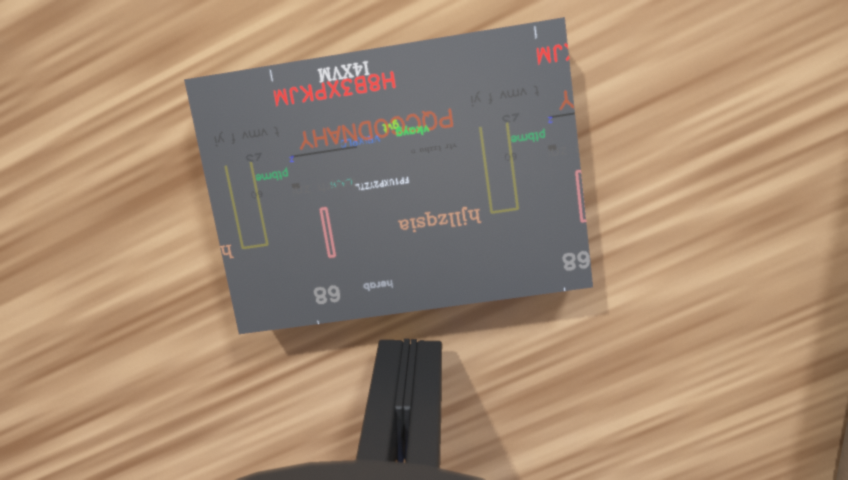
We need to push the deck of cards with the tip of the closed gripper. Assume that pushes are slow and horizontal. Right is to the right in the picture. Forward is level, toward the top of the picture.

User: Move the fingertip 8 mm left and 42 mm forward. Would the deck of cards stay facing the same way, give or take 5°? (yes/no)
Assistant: no
